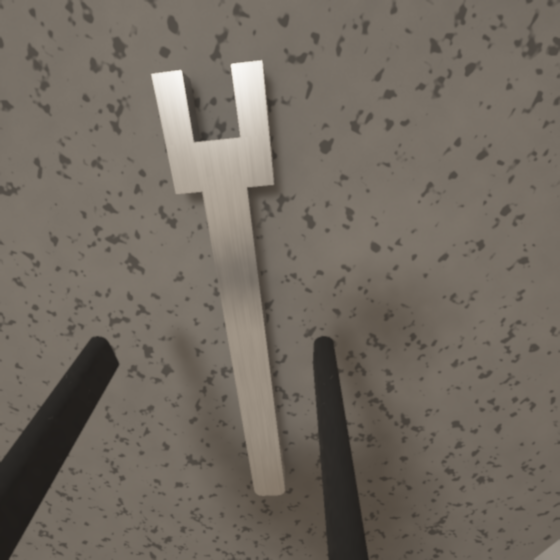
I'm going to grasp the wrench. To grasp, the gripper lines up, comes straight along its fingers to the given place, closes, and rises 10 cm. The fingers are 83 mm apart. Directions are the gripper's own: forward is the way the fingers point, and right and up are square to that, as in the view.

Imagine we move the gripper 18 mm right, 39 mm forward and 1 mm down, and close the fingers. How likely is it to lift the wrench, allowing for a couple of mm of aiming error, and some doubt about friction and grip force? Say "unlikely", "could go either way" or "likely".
could go either way
